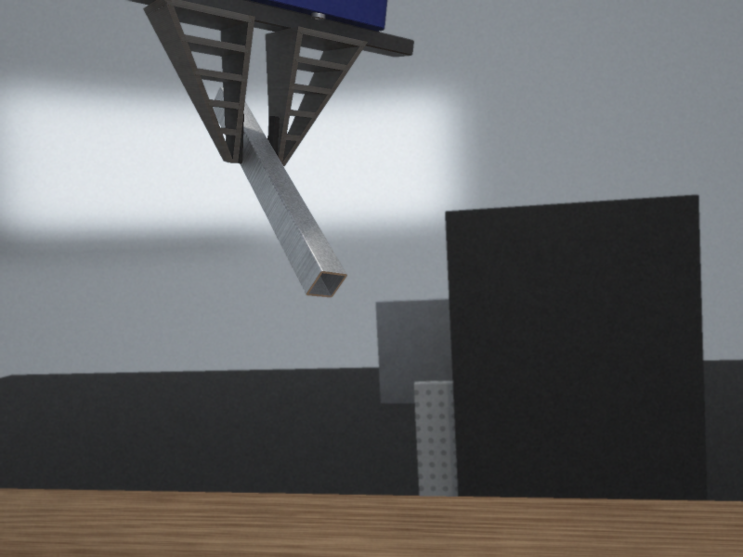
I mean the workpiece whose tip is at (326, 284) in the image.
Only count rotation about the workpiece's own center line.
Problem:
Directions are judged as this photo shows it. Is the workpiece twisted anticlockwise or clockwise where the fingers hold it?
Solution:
Clockwise

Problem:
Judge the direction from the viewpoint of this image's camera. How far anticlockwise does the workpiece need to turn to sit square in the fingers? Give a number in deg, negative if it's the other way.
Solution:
13

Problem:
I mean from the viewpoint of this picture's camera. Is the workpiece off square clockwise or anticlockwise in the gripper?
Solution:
Clockwise
